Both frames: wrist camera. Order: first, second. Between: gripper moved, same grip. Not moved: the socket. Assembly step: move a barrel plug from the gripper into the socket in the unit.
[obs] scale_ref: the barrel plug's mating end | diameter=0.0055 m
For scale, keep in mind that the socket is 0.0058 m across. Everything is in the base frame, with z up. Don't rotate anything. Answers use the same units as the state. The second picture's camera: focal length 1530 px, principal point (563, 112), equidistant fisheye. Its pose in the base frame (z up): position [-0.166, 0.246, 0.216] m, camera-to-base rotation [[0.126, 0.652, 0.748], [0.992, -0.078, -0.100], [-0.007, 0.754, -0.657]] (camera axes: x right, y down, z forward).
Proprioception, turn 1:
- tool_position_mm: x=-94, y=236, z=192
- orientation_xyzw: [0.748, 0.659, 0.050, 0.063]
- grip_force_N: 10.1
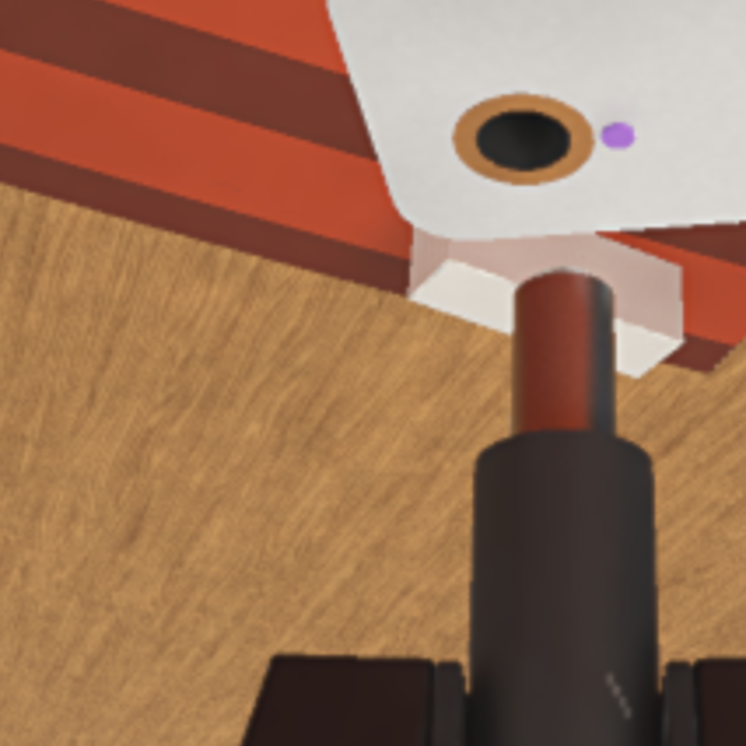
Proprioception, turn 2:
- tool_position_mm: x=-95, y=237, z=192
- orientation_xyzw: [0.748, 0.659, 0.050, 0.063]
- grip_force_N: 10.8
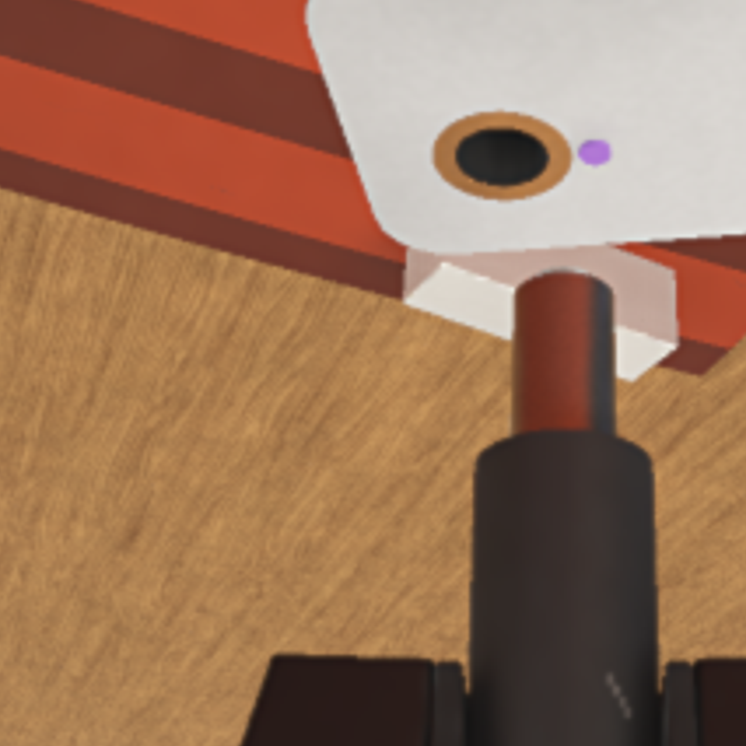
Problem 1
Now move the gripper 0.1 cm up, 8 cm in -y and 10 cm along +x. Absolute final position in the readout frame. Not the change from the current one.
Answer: x=5, y=157, z=193
